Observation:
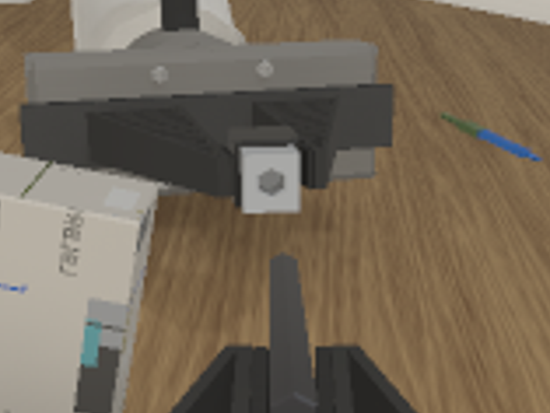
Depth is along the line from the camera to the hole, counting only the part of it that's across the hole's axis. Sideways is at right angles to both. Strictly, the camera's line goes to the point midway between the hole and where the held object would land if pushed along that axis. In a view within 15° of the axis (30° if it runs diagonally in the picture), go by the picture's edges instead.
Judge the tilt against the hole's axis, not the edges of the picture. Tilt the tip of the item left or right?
Left
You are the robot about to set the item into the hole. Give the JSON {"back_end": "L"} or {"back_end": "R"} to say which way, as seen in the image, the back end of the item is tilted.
{"back_end": "L"}
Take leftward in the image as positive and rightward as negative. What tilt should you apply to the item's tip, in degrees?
3°
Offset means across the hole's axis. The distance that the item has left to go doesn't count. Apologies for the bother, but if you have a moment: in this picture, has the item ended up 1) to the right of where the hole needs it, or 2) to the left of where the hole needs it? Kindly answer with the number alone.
2
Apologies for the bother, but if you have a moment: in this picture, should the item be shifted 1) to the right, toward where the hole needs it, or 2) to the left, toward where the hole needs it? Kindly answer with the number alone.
1
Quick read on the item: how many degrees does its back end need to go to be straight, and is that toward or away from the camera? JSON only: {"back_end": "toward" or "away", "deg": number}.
{"back_end": "away", "deg": 9}
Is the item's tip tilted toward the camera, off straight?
No.
